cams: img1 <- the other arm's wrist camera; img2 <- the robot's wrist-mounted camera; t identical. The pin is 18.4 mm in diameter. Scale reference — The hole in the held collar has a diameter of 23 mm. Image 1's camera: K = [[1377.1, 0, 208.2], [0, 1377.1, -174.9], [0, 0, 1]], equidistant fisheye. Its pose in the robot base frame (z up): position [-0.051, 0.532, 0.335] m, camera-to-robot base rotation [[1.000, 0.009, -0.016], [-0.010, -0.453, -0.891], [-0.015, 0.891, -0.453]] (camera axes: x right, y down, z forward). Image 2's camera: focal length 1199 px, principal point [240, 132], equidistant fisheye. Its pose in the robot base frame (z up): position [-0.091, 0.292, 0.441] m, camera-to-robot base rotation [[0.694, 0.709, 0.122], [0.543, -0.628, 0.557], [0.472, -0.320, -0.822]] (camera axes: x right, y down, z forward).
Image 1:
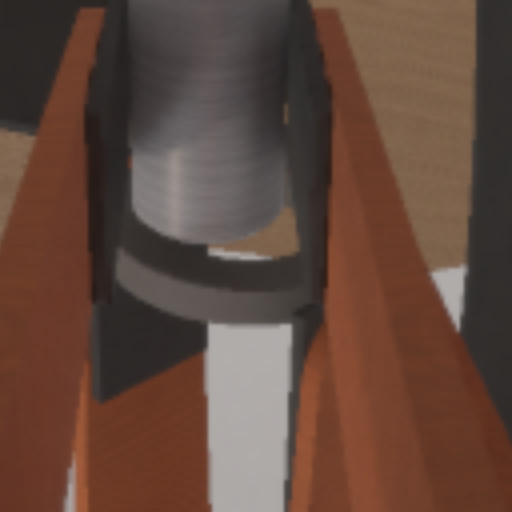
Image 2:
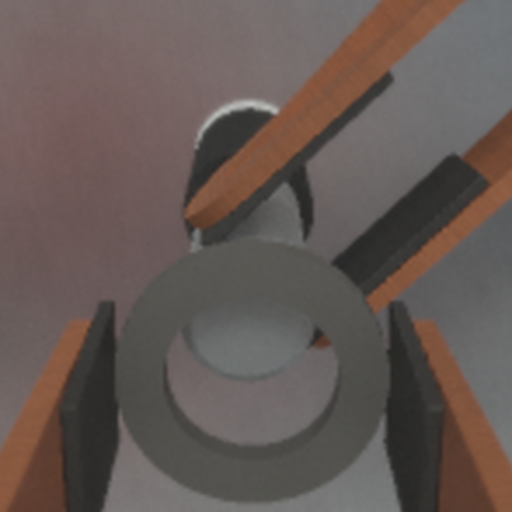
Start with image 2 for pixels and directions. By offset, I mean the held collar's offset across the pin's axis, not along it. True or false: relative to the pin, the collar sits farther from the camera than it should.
True
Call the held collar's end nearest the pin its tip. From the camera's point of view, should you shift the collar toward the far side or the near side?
The near side
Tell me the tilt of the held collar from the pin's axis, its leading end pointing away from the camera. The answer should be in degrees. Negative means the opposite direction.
1
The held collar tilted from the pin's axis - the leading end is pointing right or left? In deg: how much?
right, 1°
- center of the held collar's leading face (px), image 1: [245, 210]
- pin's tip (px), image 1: [208, 210]
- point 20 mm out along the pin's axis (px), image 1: [207, 341]
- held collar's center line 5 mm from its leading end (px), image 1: [243, 243]
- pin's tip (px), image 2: [247, 322]
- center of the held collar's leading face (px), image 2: [252, 367]
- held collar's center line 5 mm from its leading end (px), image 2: [251, 380]
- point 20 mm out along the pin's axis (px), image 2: [247, 378]
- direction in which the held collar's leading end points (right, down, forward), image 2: [0.03, -0.16, 0.99]
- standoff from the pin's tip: 2.0 mm
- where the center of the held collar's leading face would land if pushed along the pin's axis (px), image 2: [252, 362]
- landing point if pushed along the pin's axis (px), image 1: [245, 196]
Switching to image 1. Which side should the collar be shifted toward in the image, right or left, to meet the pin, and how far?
Left, 4.6 mm
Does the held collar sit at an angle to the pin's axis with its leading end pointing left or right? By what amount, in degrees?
right, 2°
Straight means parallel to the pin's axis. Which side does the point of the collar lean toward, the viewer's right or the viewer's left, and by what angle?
The viewer's right, 2°
